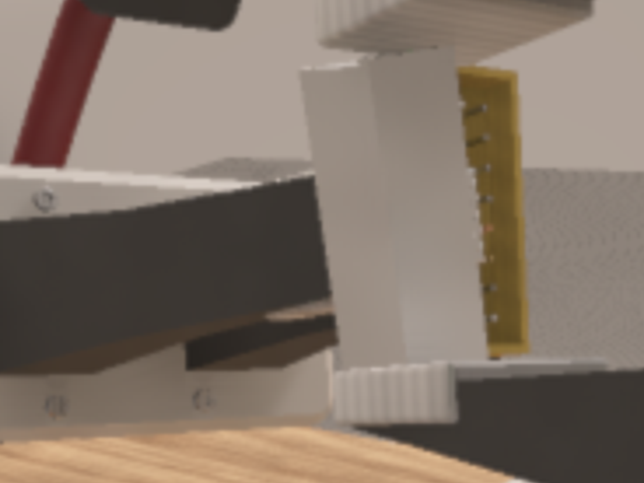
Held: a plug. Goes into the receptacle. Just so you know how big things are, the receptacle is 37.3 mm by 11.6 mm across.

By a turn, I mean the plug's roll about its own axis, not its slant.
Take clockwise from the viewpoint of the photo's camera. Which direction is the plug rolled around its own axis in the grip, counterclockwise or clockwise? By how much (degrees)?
Counterclockwise, 13°
